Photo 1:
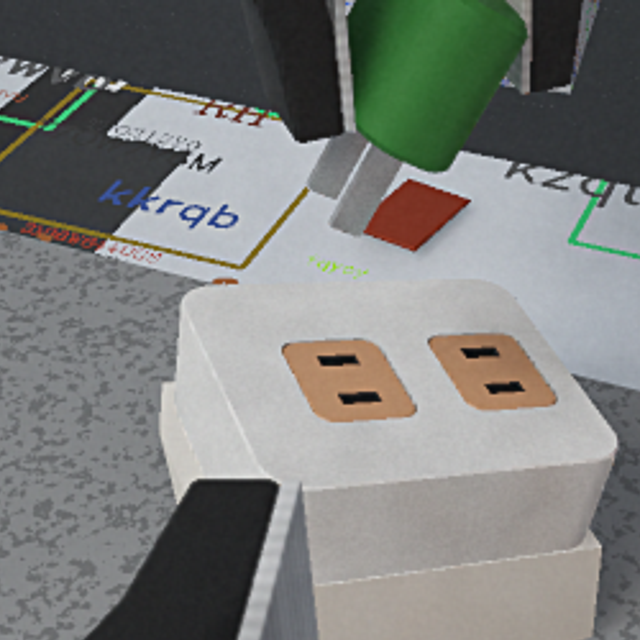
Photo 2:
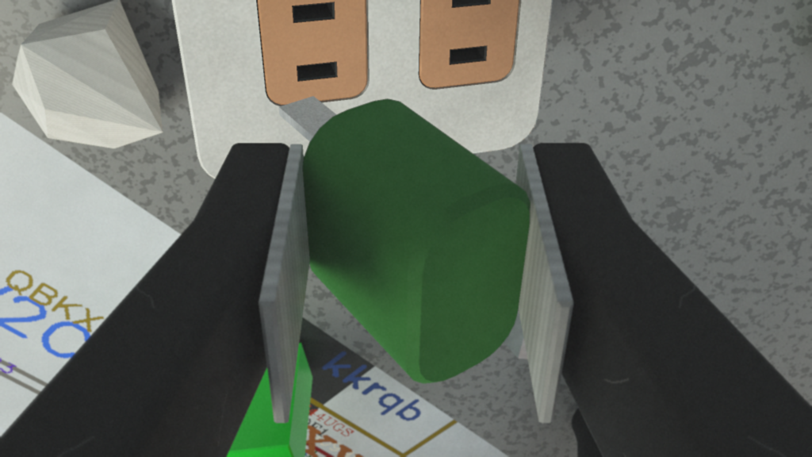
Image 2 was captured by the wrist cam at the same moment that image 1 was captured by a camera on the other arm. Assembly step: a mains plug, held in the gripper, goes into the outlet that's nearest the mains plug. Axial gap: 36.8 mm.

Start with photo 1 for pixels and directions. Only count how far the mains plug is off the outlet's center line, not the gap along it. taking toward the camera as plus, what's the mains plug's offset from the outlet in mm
+3.6 mm

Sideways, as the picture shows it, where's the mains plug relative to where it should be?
Too far left

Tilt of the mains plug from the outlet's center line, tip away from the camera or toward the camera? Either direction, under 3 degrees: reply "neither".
Toward

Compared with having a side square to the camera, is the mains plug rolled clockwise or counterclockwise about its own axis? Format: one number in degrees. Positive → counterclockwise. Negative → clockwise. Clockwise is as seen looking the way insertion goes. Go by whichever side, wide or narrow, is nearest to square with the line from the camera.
32
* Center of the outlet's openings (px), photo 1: x=349, y=378
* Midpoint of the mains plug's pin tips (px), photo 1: x=331, y=212
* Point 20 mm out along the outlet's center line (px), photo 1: x=364, y=292
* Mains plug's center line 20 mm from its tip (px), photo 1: x=386, y=114
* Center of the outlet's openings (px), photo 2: x=315, y=42
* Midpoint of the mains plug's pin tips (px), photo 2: x=297, y=138
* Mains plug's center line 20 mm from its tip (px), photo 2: x=364, y=197
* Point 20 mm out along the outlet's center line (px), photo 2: x=334, y=87
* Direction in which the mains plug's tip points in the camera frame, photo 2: [-0.57, -0.51, 0.65]
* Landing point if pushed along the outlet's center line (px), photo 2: x=269, y=46
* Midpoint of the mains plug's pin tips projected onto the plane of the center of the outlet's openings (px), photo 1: x=305, y=380
